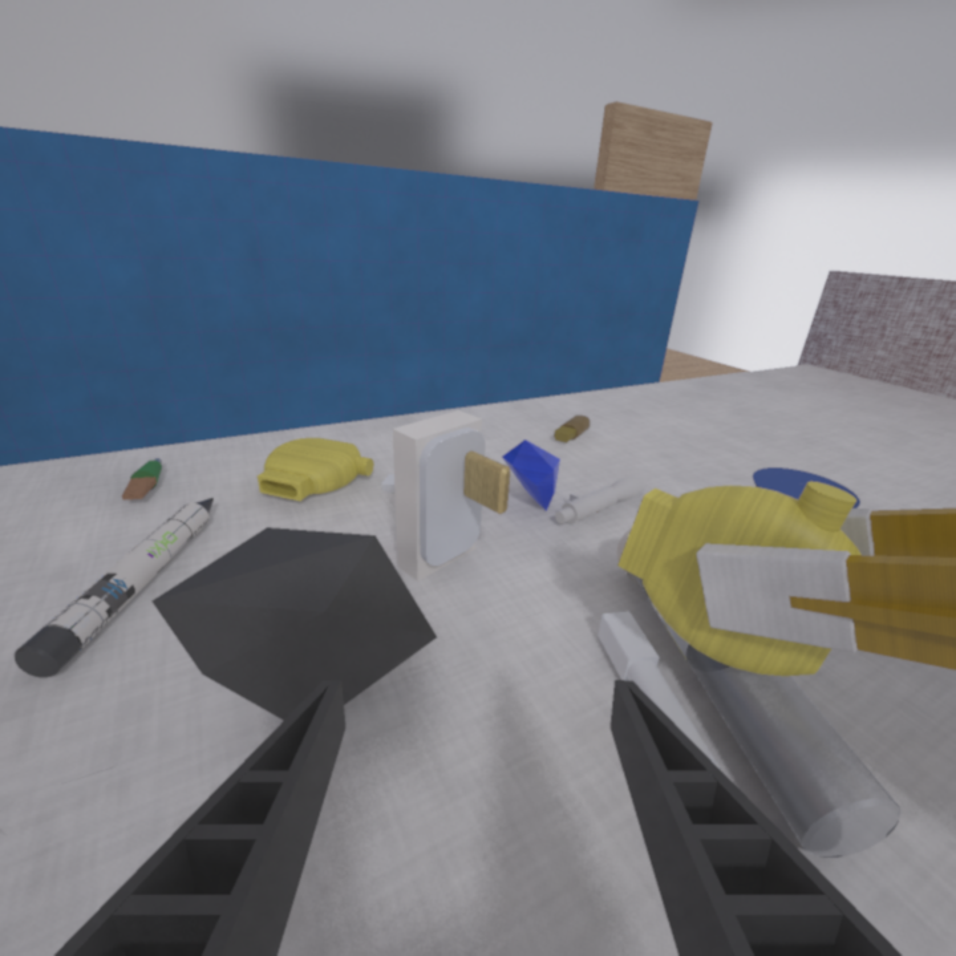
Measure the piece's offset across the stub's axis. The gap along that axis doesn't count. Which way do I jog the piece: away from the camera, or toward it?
away
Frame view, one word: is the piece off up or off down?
up
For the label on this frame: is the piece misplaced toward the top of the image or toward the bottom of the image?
Top
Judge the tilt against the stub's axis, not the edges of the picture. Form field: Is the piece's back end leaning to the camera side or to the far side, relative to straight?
The back end leans 7.0° to the far side.
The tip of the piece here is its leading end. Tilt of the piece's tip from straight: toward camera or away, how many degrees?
Toward, 7.0°
